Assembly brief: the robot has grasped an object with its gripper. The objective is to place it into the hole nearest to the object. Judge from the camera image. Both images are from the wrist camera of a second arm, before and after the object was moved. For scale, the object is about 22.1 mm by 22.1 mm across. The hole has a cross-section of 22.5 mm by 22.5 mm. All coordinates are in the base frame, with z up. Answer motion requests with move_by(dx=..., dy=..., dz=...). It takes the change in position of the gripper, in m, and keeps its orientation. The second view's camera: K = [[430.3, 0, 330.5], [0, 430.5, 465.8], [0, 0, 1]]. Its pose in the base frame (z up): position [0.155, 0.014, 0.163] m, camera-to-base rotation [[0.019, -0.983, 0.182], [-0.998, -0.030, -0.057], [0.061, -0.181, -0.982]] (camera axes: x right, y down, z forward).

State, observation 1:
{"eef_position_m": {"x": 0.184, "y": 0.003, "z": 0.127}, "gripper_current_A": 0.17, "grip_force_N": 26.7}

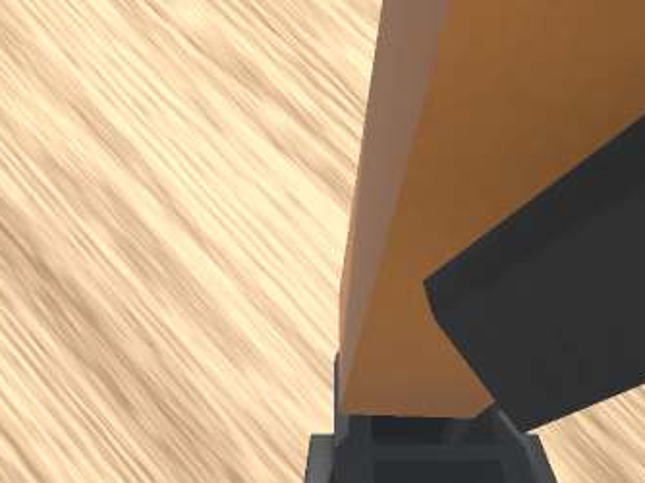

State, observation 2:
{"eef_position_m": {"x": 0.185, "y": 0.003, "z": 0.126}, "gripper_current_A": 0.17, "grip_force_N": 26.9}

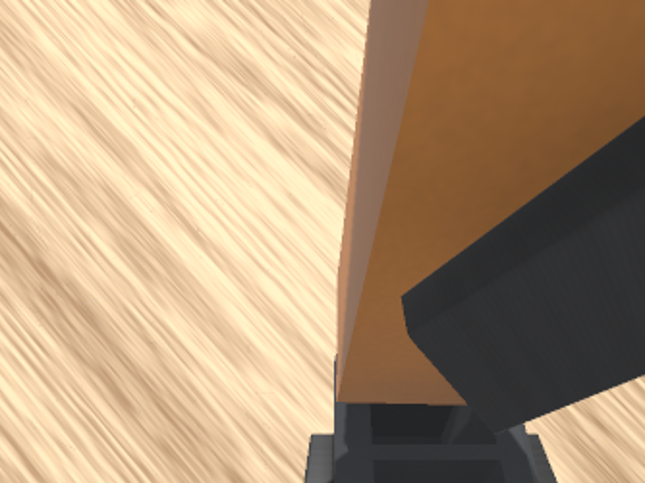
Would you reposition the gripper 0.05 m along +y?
move_by(dx=0.000, dy=0.050, dz=0.000)
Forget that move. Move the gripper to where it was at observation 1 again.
move_by(dx=-0.001, dy=0.000, dz=0.001)
